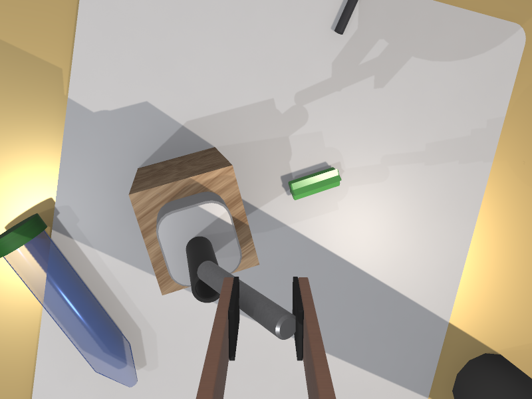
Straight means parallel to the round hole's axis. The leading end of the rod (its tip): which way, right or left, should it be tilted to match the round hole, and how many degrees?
Right, 20°
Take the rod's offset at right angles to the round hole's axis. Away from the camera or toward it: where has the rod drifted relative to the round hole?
Toward it
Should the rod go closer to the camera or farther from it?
Farther
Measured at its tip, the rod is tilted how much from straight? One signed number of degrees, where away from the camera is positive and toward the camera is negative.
-5°
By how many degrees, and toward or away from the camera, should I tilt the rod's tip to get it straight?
5 degrees, away from the camera.
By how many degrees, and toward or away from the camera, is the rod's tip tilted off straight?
5 degrees, toward the camera.
